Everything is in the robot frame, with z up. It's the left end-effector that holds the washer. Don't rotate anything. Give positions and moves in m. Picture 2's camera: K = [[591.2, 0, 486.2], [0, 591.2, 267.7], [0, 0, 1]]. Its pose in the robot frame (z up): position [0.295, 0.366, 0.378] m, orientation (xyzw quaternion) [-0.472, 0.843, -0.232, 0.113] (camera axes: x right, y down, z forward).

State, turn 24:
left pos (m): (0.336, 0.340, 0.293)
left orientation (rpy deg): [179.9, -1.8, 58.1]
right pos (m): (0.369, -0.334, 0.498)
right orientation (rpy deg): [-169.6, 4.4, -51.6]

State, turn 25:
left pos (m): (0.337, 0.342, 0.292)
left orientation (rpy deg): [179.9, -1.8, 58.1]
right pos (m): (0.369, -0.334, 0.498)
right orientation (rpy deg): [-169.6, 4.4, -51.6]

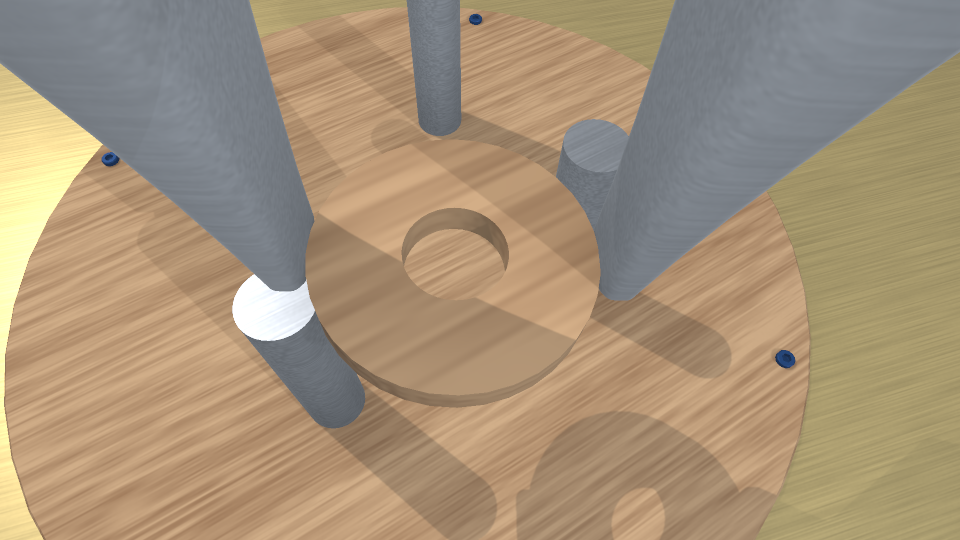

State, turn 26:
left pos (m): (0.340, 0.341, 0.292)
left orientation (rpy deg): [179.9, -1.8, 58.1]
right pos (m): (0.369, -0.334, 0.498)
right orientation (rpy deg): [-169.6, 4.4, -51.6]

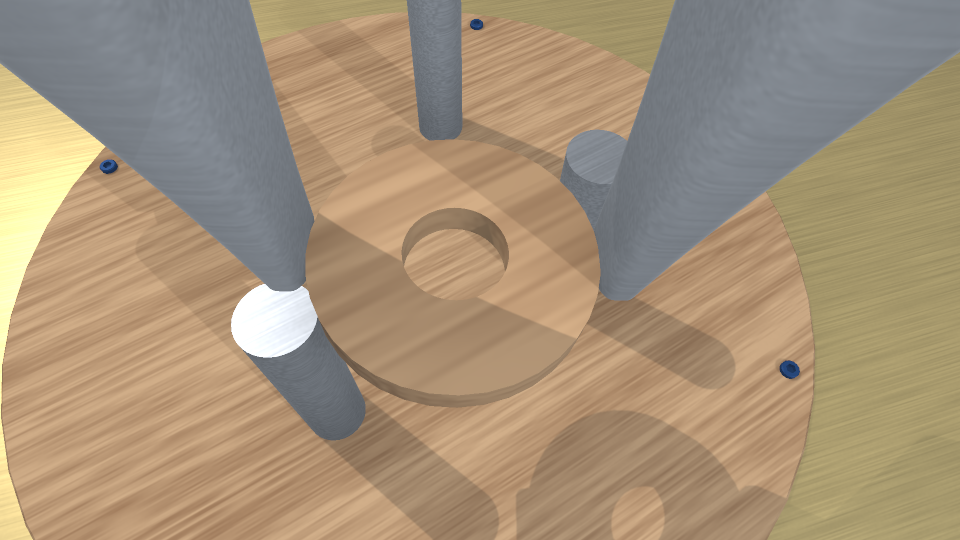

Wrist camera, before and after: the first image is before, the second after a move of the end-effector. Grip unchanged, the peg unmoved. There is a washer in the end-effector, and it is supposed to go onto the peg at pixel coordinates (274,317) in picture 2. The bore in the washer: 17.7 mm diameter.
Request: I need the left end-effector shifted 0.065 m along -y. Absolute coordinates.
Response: (0.340, 0.276, 0.292)
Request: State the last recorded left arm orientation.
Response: [179.9, -1.8, 58.1]
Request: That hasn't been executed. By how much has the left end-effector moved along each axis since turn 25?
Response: (0.003, -0.001, 0.000)
